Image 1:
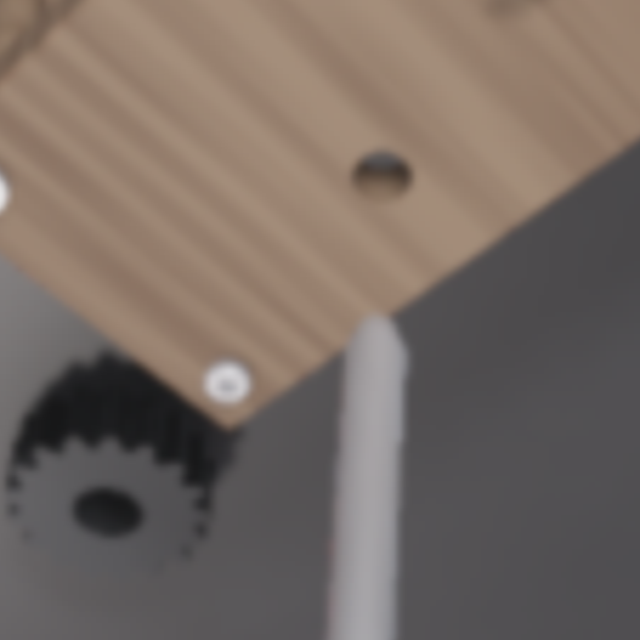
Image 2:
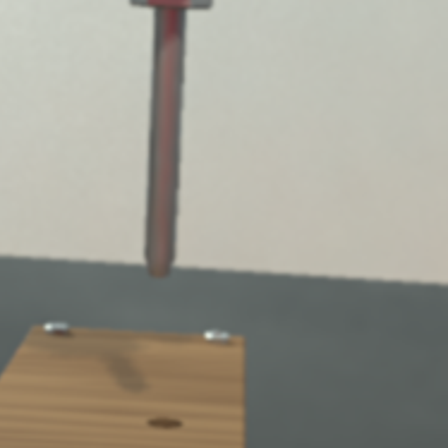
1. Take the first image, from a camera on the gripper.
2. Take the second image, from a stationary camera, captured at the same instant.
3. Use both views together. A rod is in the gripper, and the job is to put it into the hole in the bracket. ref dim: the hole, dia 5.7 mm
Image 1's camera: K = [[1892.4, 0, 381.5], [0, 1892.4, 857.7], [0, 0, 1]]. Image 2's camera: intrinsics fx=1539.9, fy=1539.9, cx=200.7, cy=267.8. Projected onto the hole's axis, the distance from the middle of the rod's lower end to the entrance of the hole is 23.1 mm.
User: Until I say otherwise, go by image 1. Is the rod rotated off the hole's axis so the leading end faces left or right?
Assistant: Right
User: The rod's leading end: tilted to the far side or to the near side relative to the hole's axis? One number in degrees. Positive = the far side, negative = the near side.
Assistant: -2
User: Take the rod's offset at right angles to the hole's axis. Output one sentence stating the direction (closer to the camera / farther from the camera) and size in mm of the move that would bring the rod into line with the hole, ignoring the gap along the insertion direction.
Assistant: Move it 2.3 mm farther from the camera.
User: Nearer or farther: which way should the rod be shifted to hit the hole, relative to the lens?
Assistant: Farther
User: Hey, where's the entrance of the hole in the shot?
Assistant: (382, 177)
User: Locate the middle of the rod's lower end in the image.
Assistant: (376, 328)
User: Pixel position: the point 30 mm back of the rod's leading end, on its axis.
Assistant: (361, 606)
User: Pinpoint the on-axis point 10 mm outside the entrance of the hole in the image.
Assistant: (381, 248)
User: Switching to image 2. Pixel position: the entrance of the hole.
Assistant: (164, 423)
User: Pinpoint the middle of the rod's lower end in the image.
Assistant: (159, 275)
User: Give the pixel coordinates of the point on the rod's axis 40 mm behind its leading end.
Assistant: (170, 13)
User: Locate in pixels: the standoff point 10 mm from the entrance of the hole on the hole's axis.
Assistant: (167, 360)
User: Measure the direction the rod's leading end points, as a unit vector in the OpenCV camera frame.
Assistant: [-0.05, 0.98, 0.21]
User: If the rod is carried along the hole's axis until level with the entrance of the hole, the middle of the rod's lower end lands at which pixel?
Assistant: (152, 420)
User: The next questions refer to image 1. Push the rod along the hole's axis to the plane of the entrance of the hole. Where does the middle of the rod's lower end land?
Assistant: (378, 155)
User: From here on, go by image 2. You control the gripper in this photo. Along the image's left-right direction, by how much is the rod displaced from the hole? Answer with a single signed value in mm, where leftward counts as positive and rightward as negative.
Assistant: +1.9 mm
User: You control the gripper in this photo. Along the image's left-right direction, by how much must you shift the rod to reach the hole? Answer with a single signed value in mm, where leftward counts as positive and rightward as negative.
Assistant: -1.9 mm
